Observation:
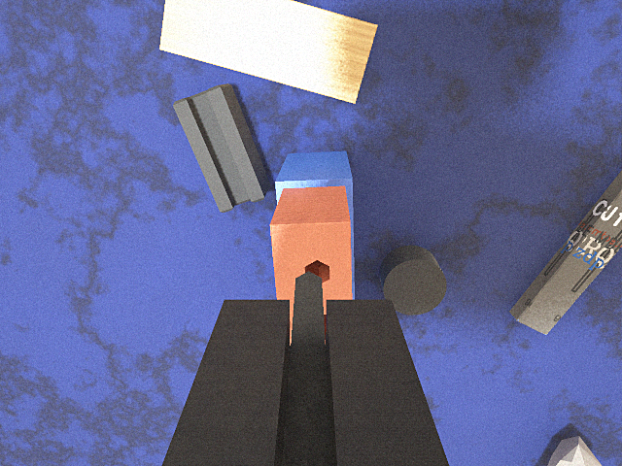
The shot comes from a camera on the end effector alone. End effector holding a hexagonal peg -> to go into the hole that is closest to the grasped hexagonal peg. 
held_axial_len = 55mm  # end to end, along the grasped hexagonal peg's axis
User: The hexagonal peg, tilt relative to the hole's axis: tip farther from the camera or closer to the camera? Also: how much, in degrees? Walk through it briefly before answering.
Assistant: If it were straight, the hexagonal peg would be seen about 28° from end-on
It's seen about 28° from end-on
Its tail end leans 28 - 28 = 0°
So: 0°
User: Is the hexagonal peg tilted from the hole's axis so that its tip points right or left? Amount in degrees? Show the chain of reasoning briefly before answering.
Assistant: Tip at [308, 284]
30 mm back along its center line: [307, 364]
If it were straight, that would be at [301, 364]
The difference has a component of 6.1 px right
At about 5.69 px/mm, that's 6.1 / 5.69 = 1.1 mm
Its tail end leans asin(1.1 / 30) = 2° that way, so its tip points left
So: left, 2°
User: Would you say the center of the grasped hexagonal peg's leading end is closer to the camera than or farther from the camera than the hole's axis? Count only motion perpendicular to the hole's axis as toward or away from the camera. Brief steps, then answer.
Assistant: Tip at [308, 284], hole at [317, 273]
Gap along the axis ≈ 15.3 mm
Pushed straight in, it lands at [311, 257]
Its miss has a component of 14.9 px closer to the camera
Scale that way ≈ 3.27 px/mm
Offset = 14.9 / 3.27 = 4.6 mm
So: closer
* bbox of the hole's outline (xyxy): [304, 261, 330, 285]
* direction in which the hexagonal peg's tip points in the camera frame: [0.00, -0.36, 0.93]
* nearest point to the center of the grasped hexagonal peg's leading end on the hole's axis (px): [316, 301]
